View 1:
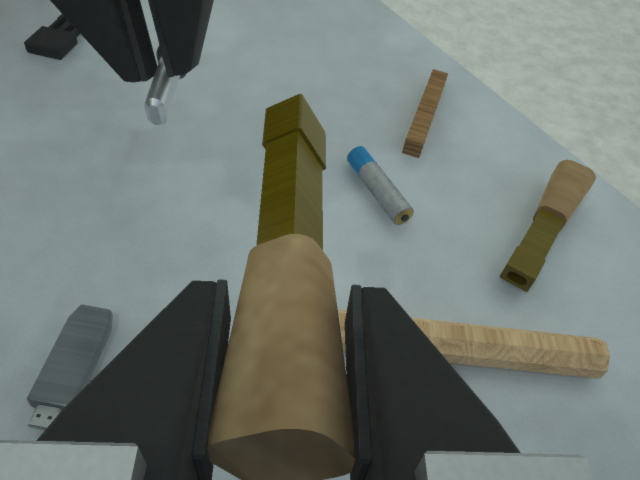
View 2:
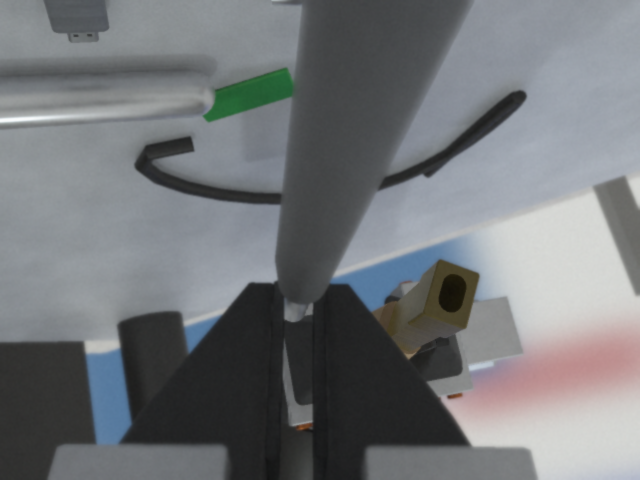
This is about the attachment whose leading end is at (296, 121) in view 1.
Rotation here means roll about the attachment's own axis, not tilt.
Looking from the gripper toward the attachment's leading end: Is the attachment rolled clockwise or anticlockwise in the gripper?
Anticlockwise
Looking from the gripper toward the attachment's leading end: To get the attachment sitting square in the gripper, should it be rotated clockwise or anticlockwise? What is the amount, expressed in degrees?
30 degrees clockwise
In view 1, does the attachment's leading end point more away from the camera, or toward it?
Away
